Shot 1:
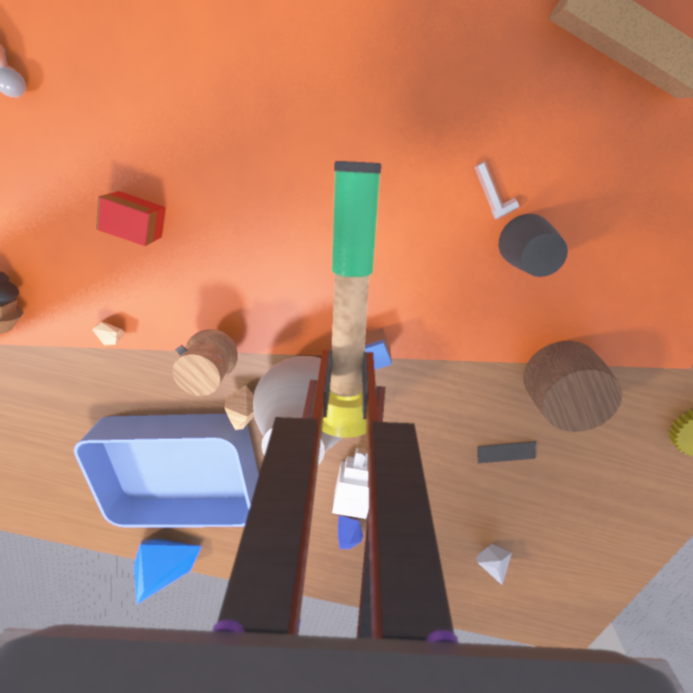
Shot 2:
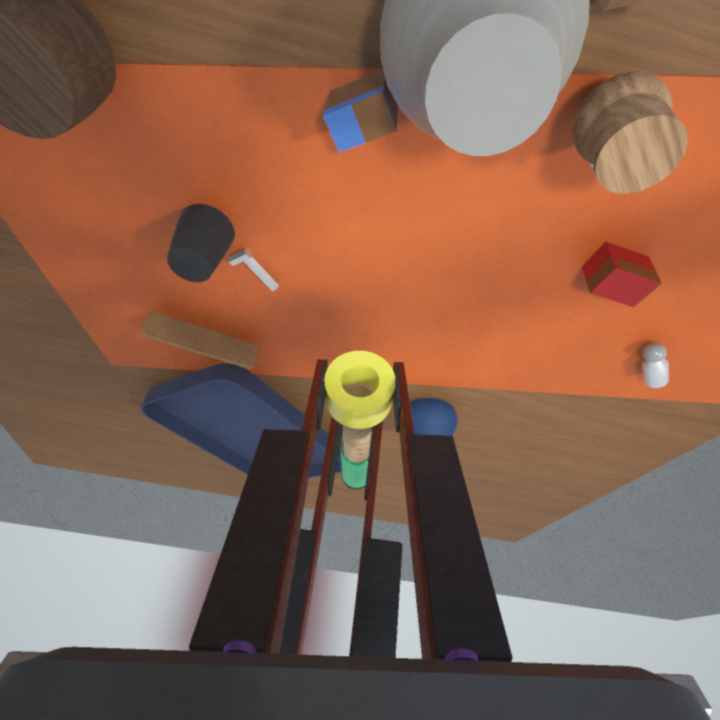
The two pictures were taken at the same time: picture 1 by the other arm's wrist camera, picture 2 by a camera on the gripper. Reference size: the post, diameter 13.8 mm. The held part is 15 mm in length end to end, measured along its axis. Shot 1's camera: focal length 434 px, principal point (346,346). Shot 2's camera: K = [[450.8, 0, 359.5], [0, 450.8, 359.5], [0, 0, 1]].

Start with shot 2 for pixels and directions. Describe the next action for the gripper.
It's lined up and straight, so slide it straight on.
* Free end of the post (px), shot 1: (346,389)
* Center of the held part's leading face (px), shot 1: (345,392)
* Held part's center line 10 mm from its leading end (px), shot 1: (344,411)
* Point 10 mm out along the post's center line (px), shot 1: (345,409)
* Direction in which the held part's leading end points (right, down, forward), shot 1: [0.06, -0.92, -0.39]
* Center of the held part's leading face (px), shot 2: (359,398)
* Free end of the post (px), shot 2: (358,400)
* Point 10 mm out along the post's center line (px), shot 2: (359,388)
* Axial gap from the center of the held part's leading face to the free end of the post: 1.5 mm
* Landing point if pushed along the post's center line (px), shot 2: (358,400)
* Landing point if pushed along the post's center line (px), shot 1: (346,389)
